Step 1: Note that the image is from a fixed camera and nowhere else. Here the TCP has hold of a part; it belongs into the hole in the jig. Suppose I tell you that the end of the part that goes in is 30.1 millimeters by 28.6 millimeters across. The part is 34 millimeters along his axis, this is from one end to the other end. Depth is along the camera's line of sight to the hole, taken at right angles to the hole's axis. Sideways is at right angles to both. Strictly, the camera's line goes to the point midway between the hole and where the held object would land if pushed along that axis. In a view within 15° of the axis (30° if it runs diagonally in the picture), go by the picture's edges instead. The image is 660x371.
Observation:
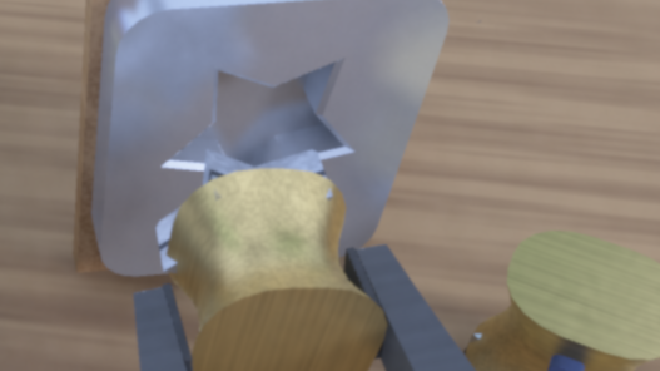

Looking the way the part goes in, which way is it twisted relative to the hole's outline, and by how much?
Clockwise, 2°

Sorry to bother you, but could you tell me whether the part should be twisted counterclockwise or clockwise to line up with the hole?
Counterclockwise

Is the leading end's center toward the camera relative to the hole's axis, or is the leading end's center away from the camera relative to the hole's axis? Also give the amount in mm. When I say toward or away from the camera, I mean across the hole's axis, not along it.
toward, 7.9 mm

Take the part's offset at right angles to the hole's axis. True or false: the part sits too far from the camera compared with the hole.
False

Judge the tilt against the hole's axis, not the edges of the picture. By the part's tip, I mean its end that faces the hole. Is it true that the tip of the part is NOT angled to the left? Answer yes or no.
yes

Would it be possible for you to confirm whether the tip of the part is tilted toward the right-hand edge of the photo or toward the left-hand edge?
It is tilted toward the right-hand edge.

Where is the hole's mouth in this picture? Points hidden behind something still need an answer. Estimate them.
[264, 134]

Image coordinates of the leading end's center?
[244, 202]

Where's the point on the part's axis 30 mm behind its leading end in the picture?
[279, 337]

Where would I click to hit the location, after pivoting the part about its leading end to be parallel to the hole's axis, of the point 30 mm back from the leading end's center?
[294, 335]

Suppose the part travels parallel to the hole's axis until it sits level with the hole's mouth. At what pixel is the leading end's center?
[214, 121]
